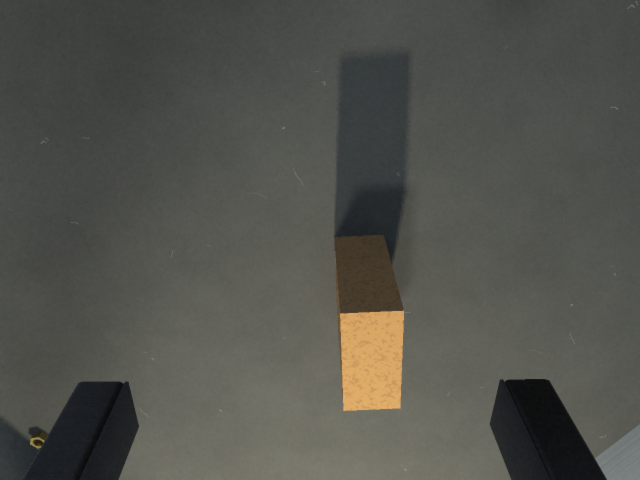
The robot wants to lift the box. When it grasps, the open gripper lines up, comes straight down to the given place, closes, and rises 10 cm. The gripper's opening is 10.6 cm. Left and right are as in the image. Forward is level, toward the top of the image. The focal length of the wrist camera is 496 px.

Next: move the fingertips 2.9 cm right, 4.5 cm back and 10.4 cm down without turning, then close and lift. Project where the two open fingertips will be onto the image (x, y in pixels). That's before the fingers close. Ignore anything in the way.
(269, 313) and (471, 312)

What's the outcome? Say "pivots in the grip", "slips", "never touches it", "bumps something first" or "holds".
never touches it

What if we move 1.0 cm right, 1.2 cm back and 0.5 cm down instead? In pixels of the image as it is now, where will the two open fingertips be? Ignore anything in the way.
(179, 420) and (516, 418)
